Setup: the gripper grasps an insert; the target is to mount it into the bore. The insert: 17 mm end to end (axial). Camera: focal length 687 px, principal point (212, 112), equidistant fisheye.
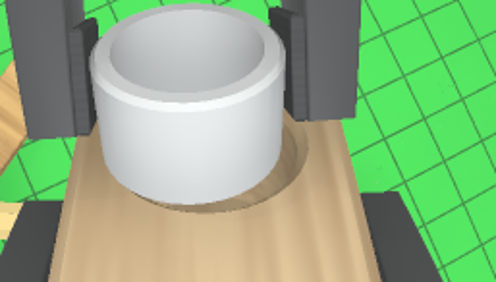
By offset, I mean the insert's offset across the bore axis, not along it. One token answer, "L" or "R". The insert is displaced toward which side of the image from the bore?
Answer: L
